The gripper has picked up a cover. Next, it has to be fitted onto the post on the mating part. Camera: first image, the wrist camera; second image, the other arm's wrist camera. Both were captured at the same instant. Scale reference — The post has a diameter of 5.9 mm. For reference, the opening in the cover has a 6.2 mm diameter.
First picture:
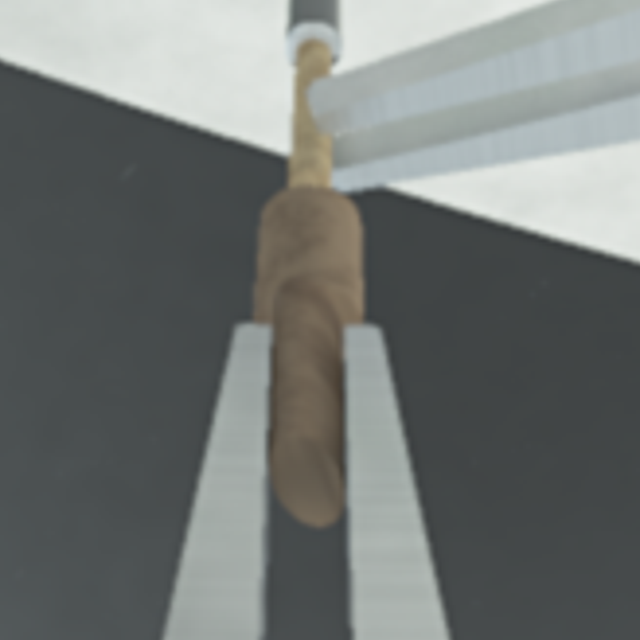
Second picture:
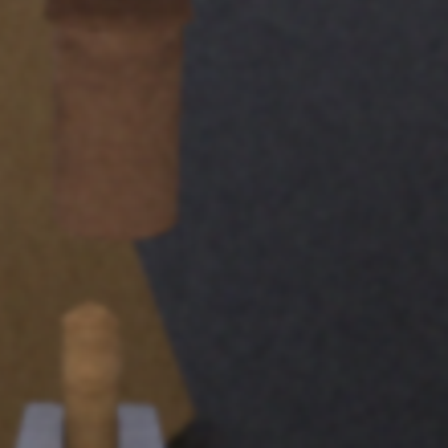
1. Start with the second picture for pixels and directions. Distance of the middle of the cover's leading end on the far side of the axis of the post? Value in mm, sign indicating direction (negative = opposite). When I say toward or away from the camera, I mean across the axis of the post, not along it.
-1
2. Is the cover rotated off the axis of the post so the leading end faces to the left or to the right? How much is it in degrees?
0.0°
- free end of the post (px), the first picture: [310, 193]
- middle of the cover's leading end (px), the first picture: [310, 224]
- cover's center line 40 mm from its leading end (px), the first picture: [307, 442]
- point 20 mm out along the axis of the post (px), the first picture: [308, 283]
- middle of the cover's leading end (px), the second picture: [114, 219]
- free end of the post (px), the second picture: [91, 310]
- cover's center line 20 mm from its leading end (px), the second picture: [118, 25]
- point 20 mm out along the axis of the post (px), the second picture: [93, 126]
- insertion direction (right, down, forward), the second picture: [-0.04, 0.98, 0.19]
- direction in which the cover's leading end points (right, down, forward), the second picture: [-0.04, 0.98, 0.19]
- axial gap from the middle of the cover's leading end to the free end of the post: 10 mm
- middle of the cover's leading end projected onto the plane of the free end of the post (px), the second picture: [113, 313]
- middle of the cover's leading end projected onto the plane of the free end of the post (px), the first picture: [311, 179]
